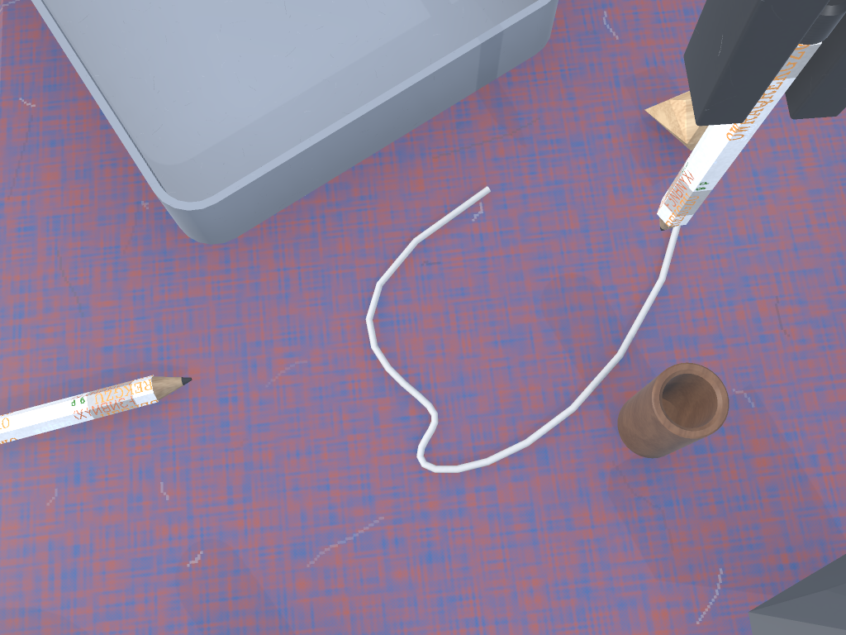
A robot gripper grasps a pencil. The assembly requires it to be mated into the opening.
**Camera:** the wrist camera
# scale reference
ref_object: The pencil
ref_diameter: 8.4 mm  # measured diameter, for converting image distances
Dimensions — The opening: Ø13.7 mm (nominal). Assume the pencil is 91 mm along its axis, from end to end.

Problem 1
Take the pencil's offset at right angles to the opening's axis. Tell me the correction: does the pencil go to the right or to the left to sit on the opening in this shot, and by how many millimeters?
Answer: To the right, 6.5 millimeters
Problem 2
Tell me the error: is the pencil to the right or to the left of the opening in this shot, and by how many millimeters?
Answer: To the left, 6.5 millimeters
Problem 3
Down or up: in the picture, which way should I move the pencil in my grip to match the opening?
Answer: down
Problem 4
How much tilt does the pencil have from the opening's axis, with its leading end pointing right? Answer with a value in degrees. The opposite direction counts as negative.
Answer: 0
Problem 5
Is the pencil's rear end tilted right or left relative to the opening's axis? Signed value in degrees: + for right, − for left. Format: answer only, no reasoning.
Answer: 0
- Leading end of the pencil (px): (662, 229)
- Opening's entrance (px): (690, 399)
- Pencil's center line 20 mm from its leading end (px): (685, 194)
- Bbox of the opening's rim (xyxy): [663, 372, 718, 427]
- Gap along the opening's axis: 1.04 cm
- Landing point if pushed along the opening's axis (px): (651, 244)
